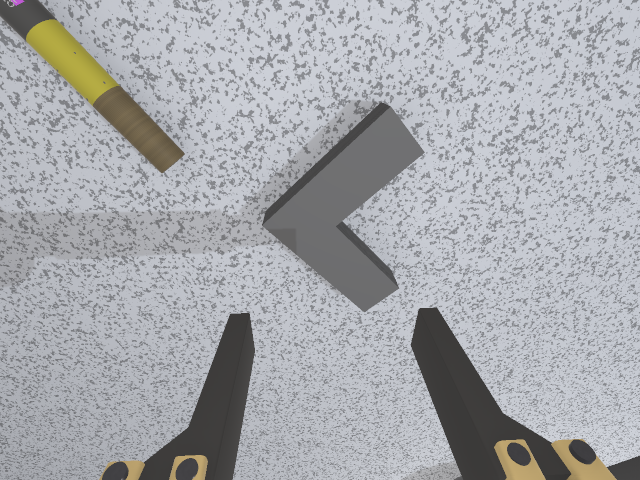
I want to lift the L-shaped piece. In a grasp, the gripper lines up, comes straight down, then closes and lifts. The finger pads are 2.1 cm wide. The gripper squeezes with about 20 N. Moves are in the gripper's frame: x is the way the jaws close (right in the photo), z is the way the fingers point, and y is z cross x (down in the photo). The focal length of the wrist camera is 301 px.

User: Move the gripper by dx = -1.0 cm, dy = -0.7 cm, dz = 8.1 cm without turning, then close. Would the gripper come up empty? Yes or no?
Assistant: No
